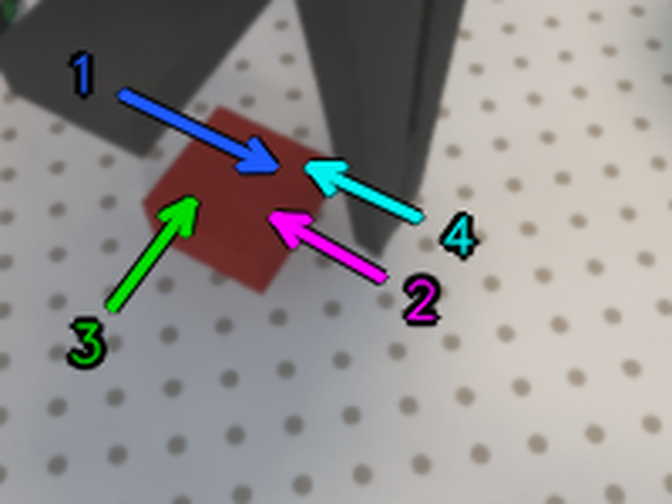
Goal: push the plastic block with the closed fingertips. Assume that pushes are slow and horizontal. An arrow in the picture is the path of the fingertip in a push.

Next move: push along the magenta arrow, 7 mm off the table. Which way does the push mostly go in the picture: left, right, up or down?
left

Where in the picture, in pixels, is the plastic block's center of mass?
[240, 198]

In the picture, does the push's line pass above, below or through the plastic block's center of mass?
Through it

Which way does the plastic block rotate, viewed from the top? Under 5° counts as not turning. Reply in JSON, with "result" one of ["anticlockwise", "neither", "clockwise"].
{"result": "neither"}
